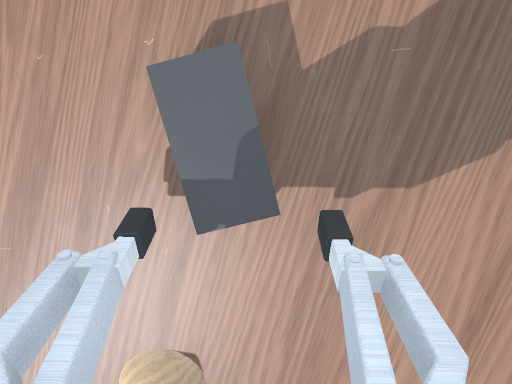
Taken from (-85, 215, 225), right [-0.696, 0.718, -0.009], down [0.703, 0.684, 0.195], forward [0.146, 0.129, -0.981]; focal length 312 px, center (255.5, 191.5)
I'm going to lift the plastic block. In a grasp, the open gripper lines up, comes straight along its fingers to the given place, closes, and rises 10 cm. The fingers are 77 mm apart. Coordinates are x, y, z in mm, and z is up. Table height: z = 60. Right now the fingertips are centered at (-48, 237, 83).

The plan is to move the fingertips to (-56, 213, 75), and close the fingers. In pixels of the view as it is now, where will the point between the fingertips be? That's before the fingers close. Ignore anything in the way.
(213, 171)

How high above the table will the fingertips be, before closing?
15 mm

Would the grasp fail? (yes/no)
no
